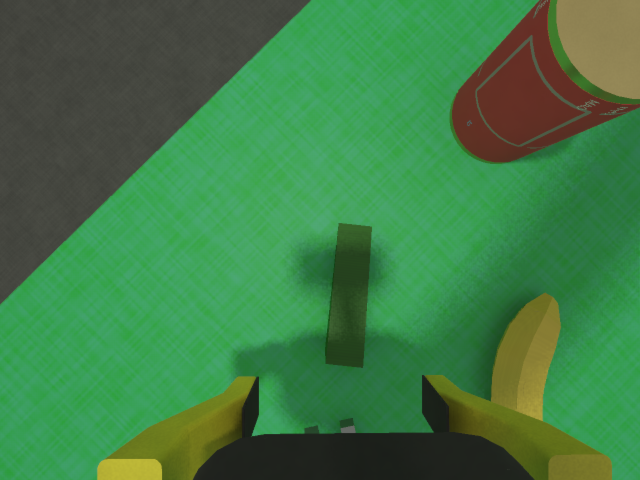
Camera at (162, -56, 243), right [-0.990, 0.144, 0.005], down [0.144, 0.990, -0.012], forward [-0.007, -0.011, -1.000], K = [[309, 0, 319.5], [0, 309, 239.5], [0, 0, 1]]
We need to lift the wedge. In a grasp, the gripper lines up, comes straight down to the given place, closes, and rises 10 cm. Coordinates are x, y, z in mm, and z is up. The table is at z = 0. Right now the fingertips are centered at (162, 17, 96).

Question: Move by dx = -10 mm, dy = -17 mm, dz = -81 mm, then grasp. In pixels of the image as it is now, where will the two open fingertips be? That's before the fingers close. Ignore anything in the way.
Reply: (290, 316) and (394, 315)

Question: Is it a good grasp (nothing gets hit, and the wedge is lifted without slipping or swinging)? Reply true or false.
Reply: true
